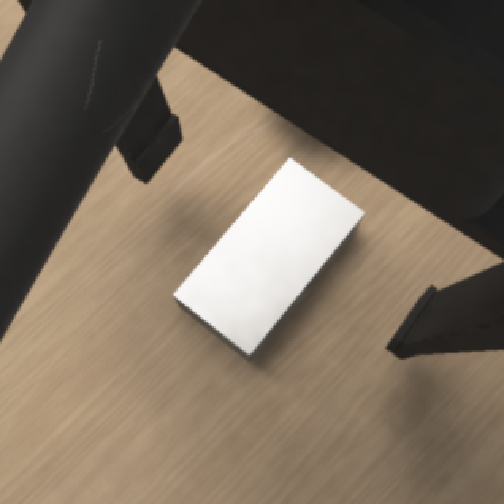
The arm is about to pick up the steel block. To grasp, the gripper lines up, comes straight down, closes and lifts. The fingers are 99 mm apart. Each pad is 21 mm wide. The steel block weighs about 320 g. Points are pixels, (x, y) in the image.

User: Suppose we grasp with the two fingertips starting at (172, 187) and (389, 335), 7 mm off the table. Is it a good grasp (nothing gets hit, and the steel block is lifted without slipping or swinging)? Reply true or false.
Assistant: true
